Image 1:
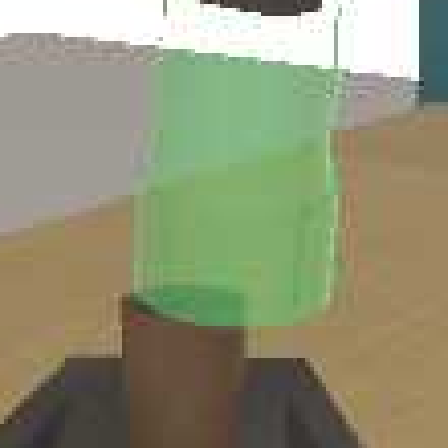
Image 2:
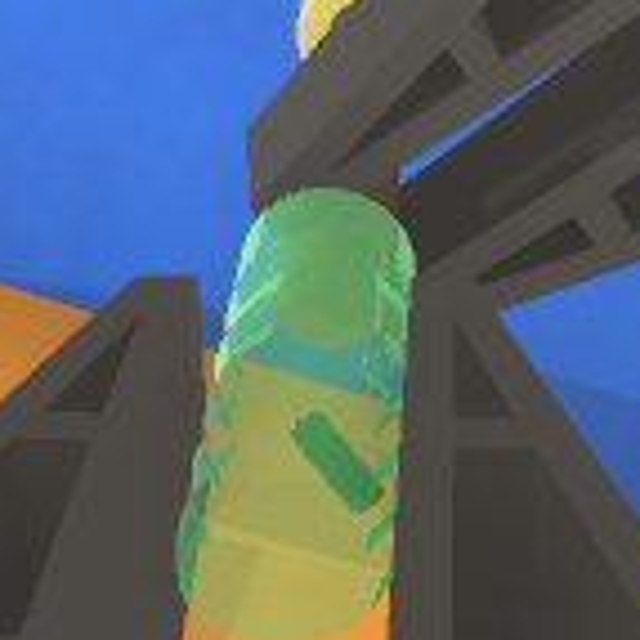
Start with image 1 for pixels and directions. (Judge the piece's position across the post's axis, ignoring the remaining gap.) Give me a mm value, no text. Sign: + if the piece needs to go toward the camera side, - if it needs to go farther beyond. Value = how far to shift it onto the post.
-3

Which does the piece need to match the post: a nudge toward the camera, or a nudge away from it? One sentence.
It needs a nudge away from the camera.

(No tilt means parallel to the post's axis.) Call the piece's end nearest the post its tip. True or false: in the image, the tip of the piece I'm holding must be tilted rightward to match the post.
True

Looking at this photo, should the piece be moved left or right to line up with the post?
It should be moved left.

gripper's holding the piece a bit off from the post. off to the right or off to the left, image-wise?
to the right

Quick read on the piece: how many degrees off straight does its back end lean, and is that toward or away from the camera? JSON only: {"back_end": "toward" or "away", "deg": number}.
{"back_end": "toward", "deg": 6}

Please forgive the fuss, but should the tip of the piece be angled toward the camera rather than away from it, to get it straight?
Yes
